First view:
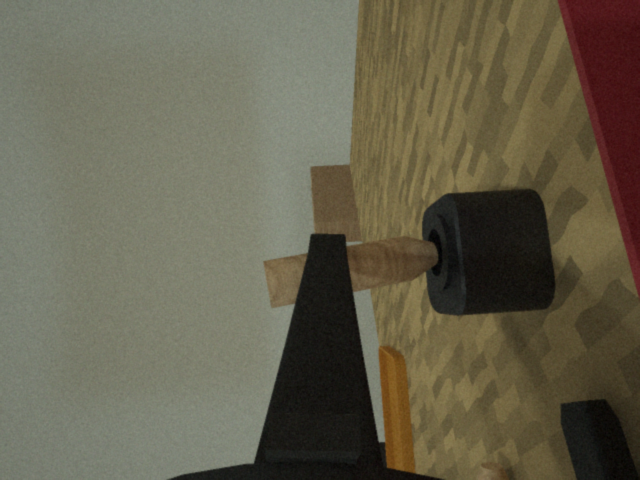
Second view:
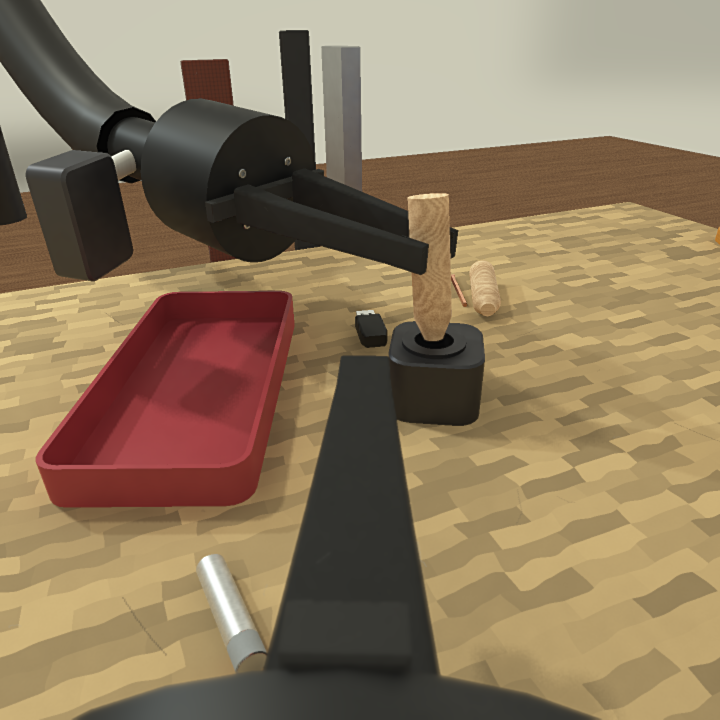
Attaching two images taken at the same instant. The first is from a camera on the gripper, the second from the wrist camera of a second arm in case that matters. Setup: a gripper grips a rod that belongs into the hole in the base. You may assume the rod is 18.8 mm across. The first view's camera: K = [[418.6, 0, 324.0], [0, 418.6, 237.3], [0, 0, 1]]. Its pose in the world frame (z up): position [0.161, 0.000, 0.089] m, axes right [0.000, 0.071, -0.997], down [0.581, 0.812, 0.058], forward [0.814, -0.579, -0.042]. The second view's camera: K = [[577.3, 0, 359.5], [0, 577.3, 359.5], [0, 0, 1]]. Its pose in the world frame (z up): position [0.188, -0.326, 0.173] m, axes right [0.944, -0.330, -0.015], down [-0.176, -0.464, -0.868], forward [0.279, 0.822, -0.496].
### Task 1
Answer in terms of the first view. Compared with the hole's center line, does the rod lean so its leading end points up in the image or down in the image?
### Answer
up
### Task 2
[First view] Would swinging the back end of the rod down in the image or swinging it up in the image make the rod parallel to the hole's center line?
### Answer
up
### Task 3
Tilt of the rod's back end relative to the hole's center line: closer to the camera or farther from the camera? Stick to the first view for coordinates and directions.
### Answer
closer
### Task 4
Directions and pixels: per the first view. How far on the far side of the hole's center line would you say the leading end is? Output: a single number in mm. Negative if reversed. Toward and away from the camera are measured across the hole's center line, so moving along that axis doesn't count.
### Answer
-0.3
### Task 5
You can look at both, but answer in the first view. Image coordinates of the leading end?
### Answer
[432, 253]
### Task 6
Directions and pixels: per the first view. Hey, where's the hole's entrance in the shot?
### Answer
[434, 252]
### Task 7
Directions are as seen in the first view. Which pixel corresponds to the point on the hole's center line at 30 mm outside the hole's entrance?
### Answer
[363, 256]
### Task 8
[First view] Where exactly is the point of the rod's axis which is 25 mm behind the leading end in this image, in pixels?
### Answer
[375, 264]
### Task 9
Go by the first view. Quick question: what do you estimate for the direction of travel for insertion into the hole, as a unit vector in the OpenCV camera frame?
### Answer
[1.00, -0.06, 0.04]
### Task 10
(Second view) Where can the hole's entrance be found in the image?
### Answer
[434, 339]
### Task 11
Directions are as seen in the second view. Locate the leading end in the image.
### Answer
[433, 337]
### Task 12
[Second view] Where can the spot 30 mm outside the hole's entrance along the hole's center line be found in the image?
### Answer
[437, 284]
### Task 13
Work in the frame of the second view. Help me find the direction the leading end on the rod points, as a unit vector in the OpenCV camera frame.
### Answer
[0.08, 0.93, 0.37]
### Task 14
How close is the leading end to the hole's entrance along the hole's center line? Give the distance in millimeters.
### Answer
0.9 mm
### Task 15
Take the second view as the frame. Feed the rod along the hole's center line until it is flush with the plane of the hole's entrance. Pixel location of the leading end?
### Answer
[433, 339]
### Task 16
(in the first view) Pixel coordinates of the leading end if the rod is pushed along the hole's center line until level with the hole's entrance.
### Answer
[435, 253]
